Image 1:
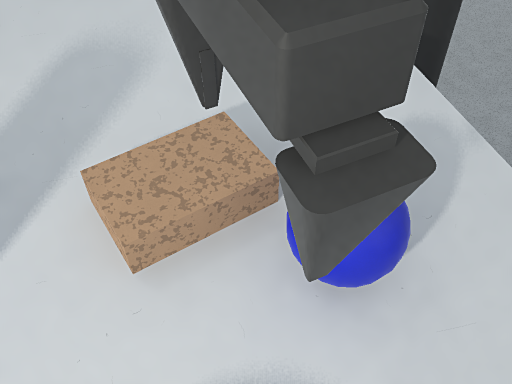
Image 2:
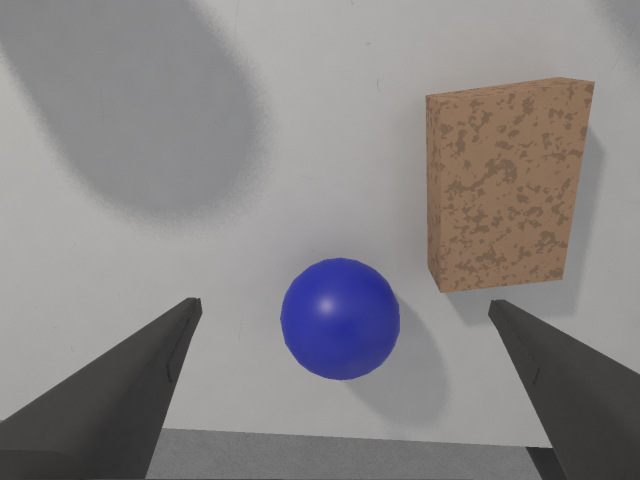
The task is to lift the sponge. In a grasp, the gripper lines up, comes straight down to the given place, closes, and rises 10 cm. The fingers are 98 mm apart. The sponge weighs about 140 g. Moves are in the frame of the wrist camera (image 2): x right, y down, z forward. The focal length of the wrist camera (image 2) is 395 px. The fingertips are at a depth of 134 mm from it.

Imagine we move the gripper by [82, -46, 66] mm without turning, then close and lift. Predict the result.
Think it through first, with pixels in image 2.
Open fingertips: [402, 193] and [594, 195]
Their height above the table: 18 mm
Way in: clear.
The fingers overlap it by 9 mm from their tips.
Width at the pads: 65 mm
Once gripped, the pads press on it about 10° from head-on.
Weight: about 140 g
Center of mass: [496, 191], 0 mm horizontally from the middle of where it's gripped
The pads can hold that.
Answer: It's held firmly, and lifts cleanly.
